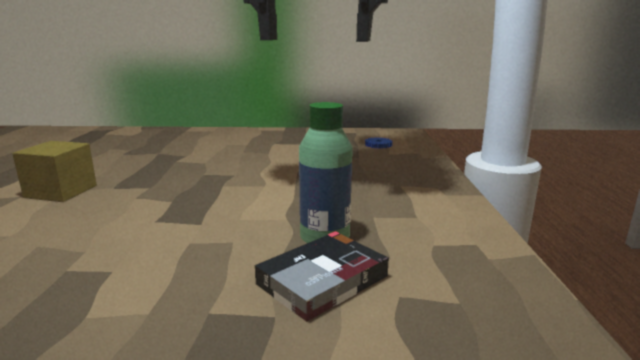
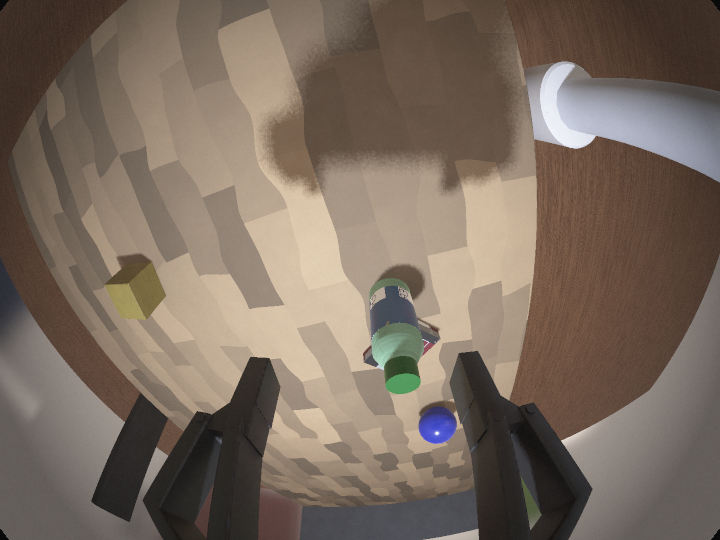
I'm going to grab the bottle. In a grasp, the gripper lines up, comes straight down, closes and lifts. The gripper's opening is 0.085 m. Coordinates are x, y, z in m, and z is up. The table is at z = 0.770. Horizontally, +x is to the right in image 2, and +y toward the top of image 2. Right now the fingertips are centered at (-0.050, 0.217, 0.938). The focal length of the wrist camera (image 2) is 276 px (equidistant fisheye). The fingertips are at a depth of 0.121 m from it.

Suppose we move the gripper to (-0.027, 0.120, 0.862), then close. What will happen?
It slips out as the fingers close.

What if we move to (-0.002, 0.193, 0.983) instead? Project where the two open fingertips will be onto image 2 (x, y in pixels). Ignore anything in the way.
(378, 483) and (546, 451)

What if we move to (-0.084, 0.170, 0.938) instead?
(240, 414) and (377, 420)
